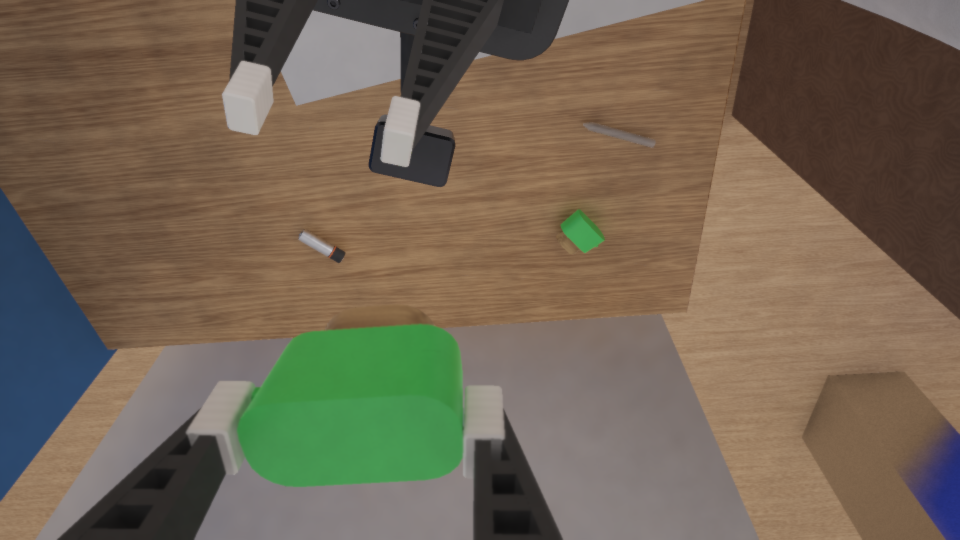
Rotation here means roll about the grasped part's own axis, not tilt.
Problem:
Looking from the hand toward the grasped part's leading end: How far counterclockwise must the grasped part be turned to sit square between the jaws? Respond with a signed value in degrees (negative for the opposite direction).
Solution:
-6

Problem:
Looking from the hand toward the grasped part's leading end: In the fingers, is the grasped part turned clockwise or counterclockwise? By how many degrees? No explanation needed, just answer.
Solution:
counterclockwise, 6°

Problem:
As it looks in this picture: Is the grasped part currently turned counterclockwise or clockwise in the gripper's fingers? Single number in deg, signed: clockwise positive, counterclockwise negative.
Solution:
-6
